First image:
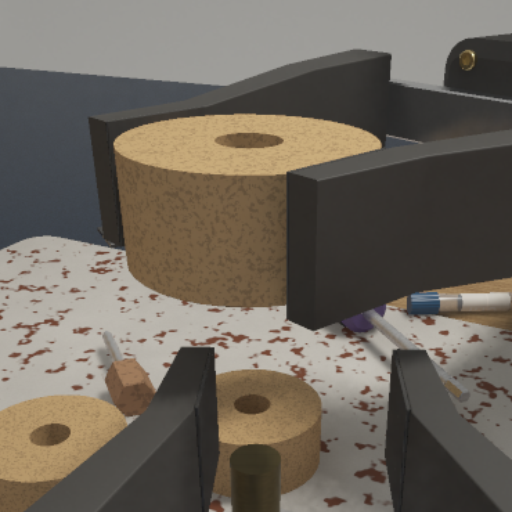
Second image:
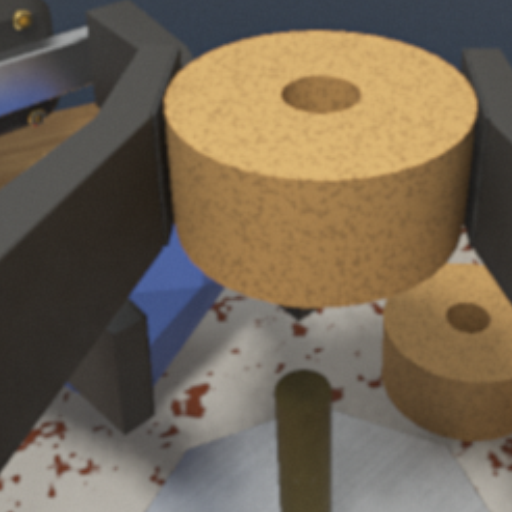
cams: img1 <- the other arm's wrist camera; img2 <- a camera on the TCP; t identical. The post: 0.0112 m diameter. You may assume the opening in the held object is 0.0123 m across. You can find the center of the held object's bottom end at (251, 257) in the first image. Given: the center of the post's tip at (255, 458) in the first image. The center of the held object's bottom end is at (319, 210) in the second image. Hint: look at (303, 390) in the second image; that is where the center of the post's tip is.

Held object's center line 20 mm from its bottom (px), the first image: (249, 151)
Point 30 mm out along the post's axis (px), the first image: (253, 337)
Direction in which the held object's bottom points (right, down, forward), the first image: [-0.02, 0.86, 0.51]
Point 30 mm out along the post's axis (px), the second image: (300, 269)
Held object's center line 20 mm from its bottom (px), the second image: (321, 105)
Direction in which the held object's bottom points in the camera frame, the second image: [-0.02, 0.88, 0.48]
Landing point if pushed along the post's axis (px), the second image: (321, 403)
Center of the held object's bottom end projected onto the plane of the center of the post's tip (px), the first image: (254, 445)

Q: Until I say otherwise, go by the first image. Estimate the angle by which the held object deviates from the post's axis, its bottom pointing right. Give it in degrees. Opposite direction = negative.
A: +1

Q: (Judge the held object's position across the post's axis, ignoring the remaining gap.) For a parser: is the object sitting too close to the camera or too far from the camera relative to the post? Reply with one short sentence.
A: It is too far from the camera.

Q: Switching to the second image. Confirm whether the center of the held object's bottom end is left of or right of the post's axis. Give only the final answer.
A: Right

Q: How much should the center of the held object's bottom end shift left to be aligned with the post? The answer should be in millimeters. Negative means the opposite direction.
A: +3.5

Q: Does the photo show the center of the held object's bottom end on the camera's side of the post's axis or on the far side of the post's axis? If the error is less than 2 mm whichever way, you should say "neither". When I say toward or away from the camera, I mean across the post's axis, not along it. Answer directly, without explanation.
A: Camera's side

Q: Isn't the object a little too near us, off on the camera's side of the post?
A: Yes
